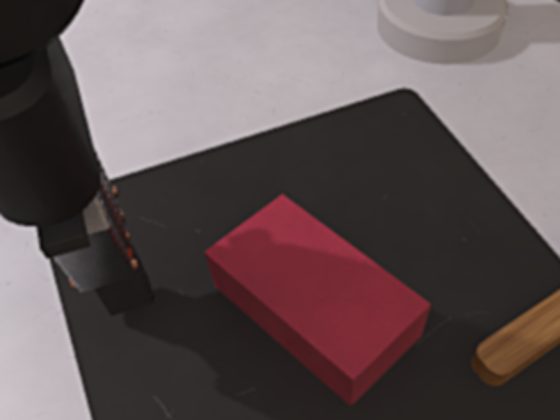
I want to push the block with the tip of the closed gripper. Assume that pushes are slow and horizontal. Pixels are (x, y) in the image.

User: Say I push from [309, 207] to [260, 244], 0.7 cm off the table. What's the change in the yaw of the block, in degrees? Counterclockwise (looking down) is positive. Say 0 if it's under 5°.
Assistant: 26
